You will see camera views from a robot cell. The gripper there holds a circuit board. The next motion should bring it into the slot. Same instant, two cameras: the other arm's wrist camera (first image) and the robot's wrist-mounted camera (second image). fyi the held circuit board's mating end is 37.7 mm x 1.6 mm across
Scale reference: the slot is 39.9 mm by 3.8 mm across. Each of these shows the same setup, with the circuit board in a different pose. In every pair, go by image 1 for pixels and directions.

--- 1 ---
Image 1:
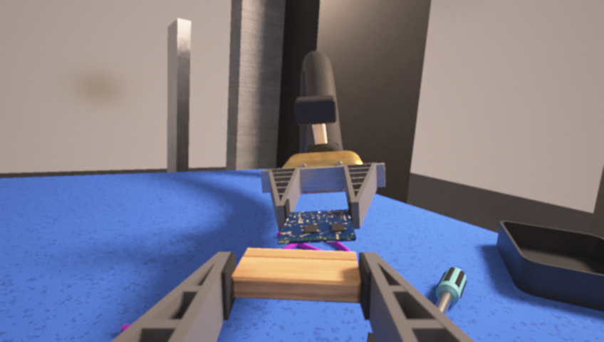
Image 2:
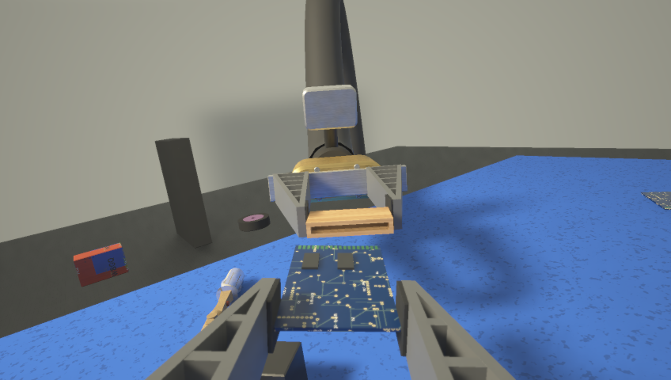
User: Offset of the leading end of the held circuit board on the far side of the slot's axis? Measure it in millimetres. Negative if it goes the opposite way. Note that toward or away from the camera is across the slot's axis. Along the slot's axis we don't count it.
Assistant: 0.8

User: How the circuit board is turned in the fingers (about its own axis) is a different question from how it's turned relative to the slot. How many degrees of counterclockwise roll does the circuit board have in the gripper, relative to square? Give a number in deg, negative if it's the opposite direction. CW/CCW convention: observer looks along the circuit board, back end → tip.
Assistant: 0

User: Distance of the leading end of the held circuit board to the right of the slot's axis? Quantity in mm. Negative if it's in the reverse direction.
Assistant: 5.9

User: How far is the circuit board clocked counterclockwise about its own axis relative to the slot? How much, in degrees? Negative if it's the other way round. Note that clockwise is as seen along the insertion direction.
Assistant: -4
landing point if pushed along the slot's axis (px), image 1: (314, 263)
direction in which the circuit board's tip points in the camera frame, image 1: [-0.06, 0.11, -0.99]

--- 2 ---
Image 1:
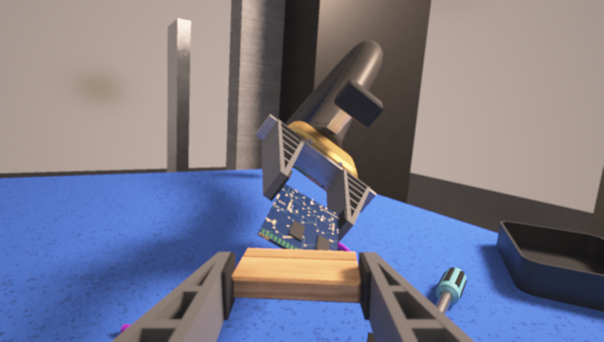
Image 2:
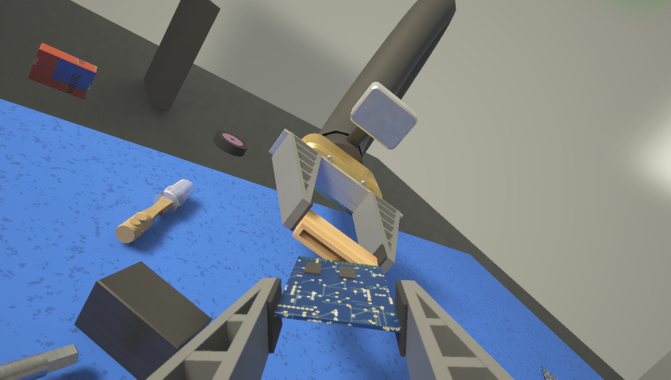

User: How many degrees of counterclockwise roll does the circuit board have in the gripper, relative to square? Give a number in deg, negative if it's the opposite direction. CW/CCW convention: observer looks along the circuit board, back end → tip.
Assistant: -6

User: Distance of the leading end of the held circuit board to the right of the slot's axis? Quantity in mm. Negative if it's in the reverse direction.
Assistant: -2.1

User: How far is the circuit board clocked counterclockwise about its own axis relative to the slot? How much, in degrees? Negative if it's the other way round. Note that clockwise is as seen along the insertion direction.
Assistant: 30
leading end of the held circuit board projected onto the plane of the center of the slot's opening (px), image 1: (295, 258)
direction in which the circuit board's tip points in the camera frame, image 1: [-0.13, 0.31, -0.94]
